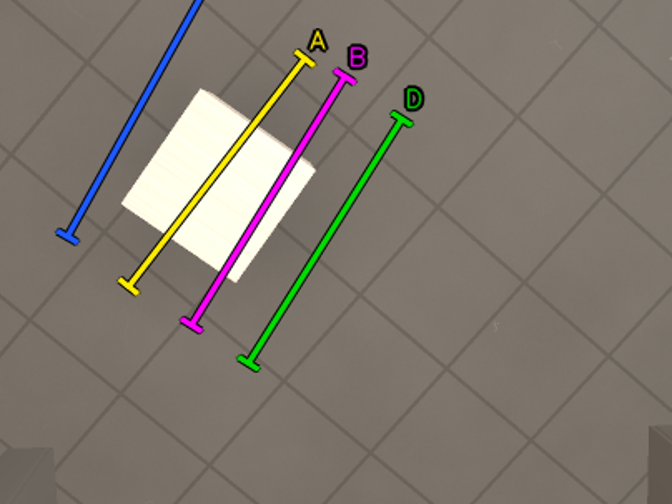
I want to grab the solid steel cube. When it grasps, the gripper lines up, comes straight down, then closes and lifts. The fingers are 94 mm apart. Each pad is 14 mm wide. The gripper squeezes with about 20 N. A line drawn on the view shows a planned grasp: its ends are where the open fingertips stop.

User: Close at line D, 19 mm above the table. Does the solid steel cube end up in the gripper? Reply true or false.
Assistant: false
